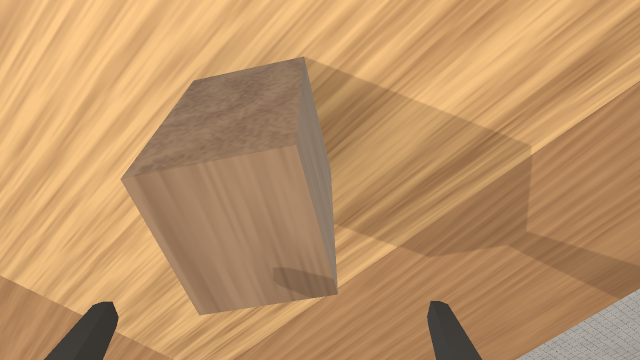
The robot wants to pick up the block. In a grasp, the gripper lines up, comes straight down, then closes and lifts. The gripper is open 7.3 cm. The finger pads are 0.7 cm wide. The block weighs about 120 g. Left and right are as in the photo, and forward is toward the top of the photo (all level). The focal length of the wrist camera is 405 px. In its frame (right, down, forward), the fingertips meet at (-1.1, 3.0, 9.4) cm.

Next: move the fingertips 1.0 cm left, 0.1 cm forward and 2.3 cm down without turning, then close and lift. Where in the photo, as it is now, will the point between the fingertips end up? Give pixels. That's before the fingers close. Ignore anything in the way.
(244, 239)

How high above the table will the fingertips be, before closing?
7.7 cm

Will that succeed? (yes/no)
no
